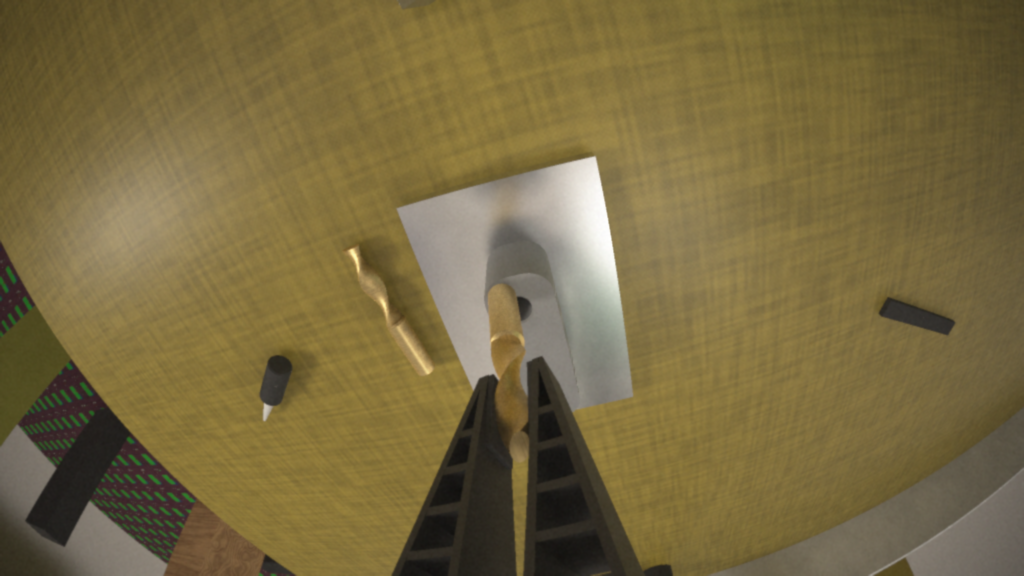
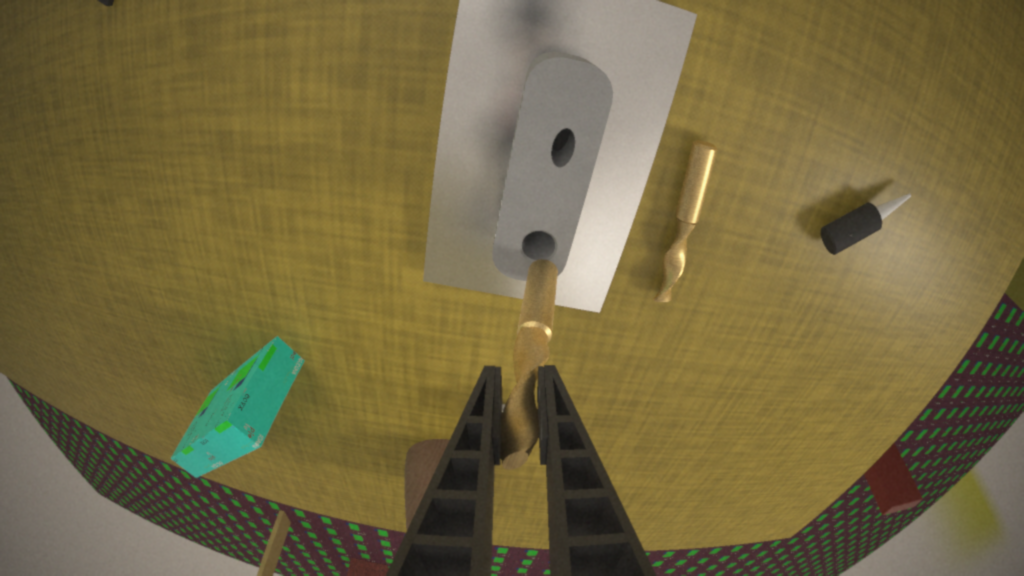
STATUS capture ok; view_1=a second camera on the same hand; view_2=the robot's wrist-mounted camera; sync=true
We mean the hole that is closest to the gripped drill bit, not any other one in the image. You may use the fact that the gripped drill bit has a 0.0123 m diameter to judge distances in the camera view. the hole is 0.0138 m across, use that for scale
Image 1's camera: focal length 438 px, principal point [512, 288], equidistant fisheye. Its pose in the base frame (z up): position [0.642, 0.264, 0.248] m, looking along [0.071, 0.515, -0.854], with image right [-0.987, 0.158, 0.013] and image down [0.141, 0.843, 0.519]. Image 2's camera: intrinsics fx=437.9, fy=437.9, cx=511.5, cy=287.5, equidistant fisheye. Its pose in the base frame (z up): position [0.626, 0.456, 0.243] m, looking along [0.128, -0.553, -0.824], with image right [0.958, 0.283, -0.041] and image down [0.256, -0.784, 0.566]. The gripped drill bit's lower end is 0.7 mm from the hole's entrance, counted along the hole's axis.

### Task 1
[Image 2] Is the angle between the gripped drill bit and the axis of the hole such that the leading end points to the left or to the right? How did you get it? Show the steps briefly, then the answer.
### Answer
Leading end at [543, 269]
50 mm back along its center line: [531, 356]
If it were straight, that would be at [545, 350]
The difference has a component of 15.1 px to the left
At about 3.01 px/mm, that's 15.1 / 3.01 = 5.0 mm
Its back end leans asin(5.0 / 50) = 6° that way, so its leading end points to the right
Answer: Right
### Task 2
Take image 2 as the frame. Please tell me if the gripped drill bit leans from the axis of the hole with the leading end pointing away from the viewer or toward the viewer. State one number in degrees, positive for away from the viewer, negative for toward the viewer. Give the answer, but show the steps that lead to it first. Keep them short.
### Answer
Leading end at [543, 269]
50 mm back along its center line: [531, 356]
If it were straight, that would be at [545, 350]
The difference has a component of 6.3 px away from the viewer
At about 2.2 px/mm, that's 6.3 / 2.2 = 2.9 mm
Its back end leans asin(2.9 / 50) = 3° that way, so its leading end points toward the viewer
Answer: -3
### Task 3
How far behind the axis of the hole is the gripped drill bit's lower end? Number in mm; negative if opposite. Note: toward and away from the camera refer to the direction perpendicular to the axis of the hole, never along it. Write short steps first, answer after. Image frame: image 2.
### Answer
Image 2: leading end at [543, 269], hole at [538, 246]
Image 1: leading end at [501, 295], hole at [517, 310]
Let g be the gap along the axis, d the offset away from image 2's camera, and s the offset to the right in image 2
s ≈ 1.8 mm
In image 2 it looks 9.7 mm out along the axis: 0.49 g + 0.87 d - 0.01 s = 9.7
In image 1 it looks -6.8 mm out along the axis: 0.56 g - 0.74 d + 0.37 s = -6.8
Solving: g = 0.8 mm, d = 10.7 mm
Answer: 10.7
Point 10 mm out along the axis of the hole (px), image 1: [517, 323]
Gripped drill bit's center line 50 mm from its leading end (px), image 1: [509, 361]
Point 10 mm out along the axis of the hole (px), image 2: [538, 259]
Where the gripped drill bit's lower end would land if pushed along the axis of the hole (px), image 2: [543, 268]
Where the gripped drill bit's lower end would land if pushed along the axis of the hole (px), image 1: [501, 294]
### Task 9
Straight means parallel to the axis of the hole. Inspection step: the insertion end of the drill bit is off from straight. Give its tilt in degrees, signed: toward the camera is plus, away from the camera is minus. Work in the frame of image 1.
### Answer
-6°
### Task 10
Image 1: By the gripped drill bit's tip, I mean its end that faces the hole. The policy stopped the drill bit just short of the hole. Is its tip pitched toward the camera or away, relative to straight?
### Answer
Its tip is pitched away from the camera.
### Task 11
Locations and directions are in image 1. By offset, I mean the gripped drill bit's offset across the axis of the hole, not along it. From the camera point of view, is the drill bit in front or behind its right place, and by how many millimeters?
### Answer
In front, 8.6 mm
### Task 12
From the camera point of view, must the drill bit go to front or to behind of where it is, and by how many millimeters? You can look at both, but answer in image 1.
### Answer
To behind, 8.6 mm
